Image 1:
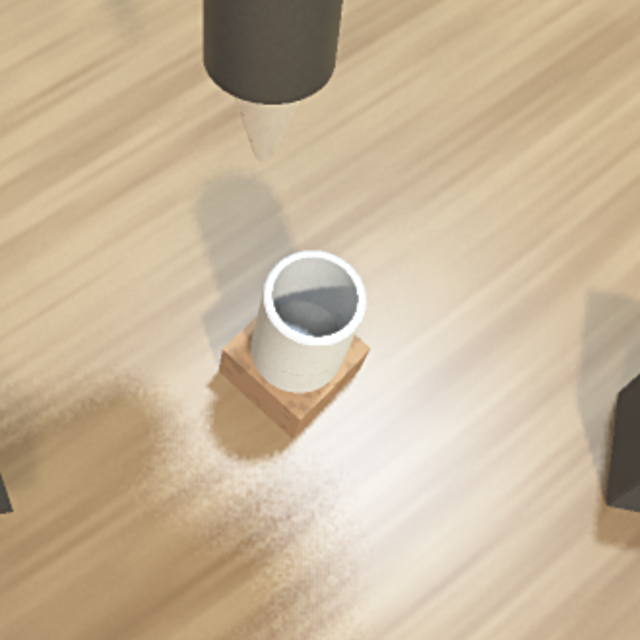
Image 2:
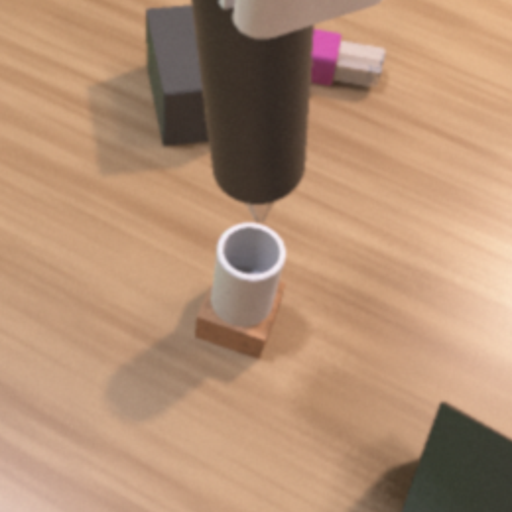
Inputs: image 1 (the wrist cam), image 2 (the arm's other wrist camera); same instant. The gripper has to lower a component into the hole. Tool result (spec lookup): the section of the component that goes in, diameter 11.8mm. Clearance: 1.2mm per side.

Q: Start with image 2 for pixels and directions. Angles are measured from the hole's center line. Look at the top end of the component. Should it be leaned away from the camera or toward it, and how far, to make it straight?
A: Away from the camera, 7.6 degrees

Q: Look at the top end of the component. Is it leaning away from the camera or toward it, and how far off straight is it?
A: Toward the camera, 7.6 degrees

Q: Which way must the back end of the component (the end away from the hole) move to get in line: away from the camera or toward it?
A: Away from the camera

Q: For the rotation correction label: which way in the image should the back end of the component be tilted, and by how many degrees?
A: Right, 6.4°

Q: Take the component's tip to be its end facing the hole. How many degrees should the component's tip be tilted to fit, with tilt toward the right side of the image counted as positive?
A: -6.4°

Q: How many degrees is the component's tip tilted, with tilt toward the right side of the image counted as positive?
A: 6.4°

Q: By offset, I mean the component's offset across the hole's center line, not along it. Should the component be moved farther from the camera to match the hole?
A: Yes
